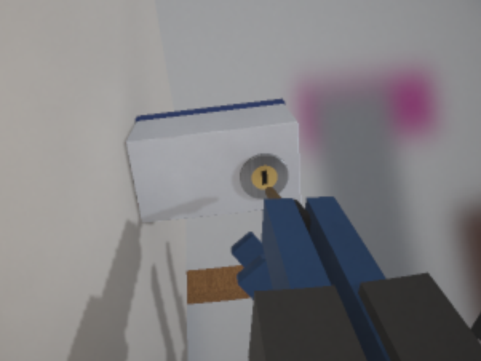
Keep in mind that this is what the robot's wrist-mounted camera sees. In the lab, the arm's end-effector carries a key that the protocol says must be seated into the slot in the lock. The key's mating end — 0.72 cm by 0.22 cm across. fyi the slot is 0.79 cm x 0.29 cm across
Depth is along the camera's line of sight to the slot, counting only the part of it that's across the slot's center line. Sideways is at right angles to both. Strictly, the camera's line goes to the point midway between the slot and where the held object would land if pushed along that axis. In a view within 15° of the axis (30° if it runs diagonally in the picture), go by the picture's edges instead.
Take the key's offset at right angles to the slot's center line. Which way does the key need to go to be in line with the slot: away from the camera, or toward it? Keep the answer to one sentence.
It needs to go toward the camera.
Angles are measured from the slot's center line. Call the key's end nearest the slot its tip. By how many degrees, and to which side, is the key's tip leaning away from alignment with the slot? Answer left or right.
11 degrees, left
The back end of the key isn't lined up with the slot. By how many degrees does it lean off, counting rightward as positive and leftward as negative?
+11°
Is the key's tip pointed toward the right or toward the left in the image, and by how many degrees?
Toward the left, 11°
